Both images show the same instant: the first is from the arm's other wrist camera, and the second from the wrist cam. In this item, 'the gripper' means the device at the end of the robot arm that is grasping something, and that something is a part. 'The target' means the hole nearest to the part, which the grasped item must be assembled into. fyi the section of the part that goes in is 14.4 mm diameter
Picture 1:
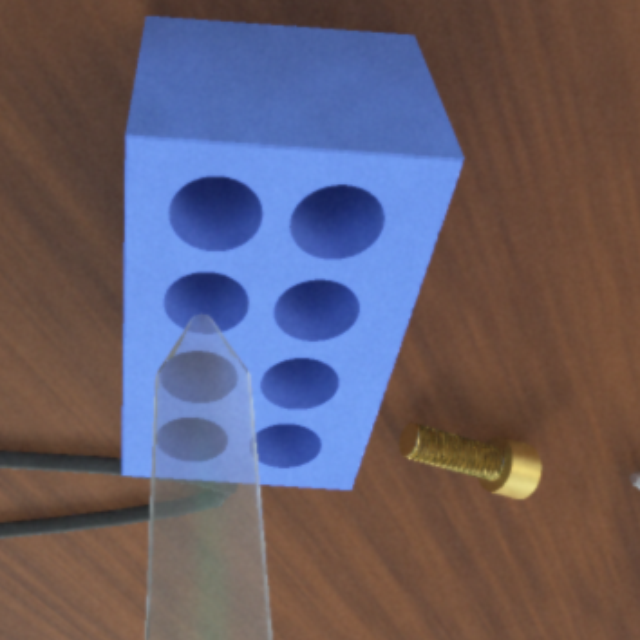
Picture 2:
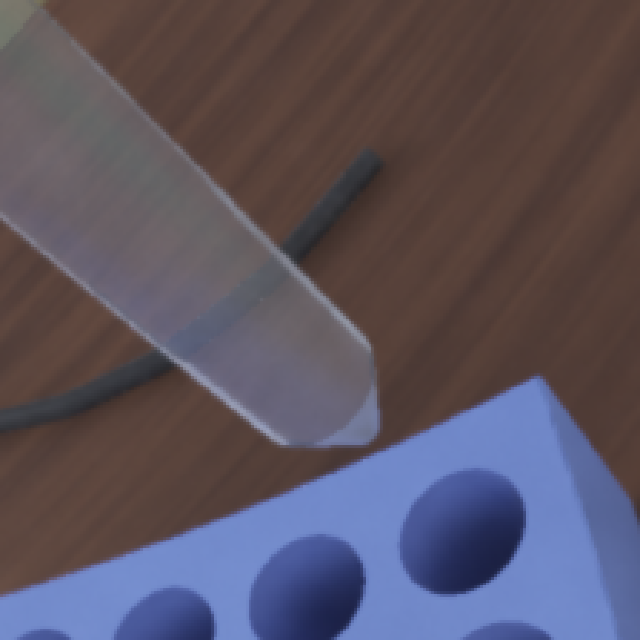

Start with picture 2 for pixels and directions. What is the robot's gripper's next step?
Move the part 2 mm to the near side. Then slide it straight in.
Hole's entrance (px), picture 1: (215, 215)
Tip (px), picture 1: (201, 322)
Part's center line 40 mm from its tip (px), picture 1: (206, 546)
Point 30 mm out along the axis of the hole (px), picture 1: (214, 327)
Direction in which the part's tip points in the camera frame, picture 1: [0.00, -0.67, 0.75]
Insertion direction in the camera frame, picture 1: [0.04, -0.67, 0.75]
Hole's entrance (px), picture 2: (461, 530)
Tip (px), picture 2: (364, 429)
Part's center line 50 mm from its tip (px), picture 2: (111, 199)
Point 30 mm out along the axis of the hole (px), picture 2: (364, 440)
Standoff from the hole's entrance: 29 mm
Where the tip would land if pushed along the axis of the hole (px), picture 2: (457, 517)
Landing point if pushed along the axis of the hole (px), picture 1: (204, 214)
